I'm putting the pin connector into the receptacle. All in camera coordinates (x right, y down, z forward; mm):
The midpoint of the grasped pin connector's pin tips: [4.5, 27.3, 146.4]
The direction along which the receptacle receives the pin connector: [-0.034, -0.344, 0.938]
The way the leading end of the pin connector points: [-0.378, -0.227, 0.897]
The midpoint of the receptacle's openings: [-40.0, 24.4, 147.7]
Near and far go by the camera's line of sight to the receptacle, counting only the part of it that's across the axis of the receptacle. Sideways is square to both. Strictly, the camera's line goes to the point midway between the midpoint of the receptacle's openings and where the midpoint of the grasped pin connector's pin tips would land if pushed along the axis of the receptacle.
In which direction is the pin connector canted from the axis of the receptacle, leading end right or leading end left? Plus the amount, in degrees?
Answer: left, 19.0 deg
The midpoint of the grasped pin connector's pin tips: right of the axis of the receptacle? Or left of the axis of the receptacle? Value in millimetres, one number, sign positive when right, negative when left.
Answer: 44
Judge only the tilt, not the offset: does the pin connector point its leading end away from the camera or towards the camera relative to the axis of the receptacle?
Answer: away
